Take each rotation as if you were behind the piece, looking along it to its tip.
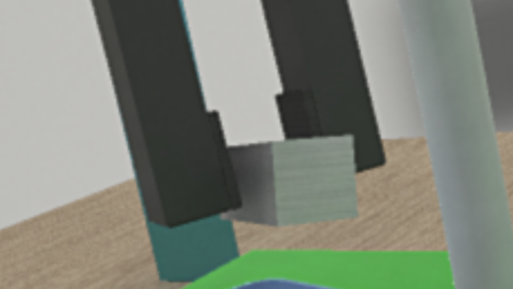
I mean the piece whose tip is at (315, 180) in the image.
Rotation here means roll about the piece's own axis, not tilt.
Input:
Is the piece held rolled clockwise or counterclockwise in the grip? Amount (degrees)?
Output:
Counterclockwise, 11 deg
